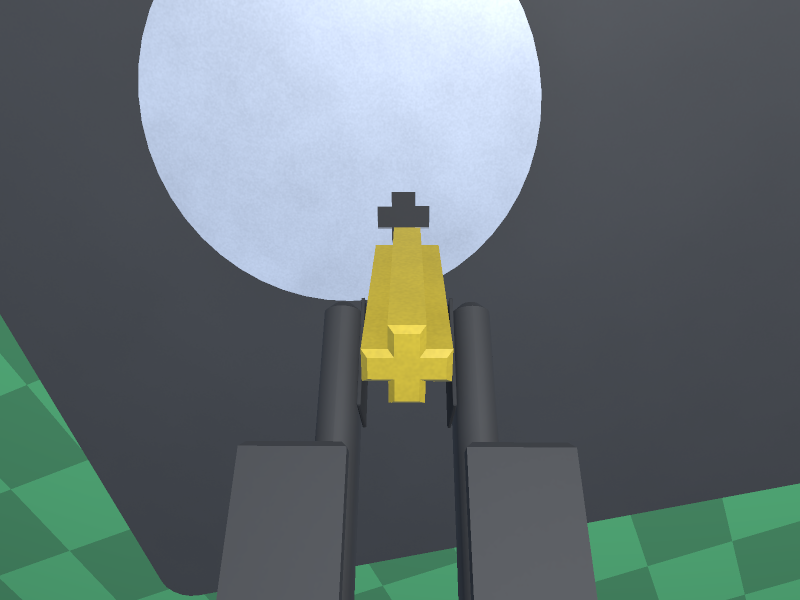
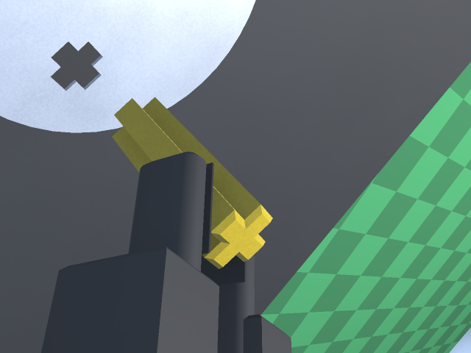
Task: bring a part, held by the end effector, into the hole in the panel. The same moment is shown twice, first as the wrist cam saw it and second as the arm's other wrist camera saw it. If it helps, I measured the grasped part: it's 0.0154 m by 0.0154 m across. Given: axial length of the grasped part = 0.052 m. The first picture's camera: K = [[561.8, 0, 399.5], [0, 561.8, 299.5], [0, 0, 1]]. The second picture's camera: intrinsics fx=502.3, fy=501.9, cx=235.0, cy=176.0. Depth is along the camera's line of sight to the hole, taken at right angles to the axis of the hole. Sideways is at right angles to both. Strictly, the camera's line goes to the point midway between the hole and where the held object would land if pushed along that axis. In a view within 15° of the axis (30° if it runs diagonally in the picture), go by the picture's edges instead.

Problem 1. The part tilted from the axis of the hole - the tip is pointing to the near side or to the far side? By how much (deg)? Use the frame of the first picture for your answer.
Near side, 1 degree
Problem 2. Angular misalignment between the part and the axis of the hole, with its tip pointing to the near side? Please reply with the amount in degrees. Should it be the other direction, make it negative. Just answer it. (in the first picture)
+1
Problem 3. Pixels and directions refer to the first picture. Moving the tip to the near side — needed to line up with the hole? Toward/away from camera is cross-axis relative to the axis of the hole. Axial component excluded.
No
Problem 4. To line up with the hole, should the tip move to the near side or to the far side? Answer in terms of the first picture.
Far side
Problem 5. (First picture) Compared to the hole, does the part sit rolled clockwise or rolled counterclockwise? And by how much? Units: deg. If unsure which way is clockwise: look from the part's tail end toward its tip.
0 degrees
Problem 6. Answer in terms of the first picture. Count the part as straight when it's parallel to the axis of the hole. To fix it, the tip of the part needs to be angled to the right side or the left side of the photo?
It needs to be angled to the left side.
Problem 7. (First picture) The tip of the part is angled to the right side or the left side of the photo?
It is angled to the right side.
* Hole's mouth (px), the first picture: [403, 217]
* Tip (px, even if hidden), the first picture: [407, 255]
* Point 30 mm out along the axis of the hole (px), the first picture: [406, 249]
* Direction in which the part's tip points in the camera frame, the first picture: [0.01, -0.44, 0.90]
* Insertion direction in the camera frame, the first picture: [-0.02, -0.42, 0.91]
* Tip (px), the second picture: [138, 121]
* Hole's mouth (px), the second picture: [77, 66]
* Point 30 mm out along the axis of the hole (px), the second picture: [115, 109]
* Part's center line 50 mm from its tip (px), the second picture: [238, 235]
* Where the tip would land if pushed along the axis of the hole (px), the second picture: [82, 60]
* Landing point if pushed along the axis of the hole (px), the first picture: [402, 209]
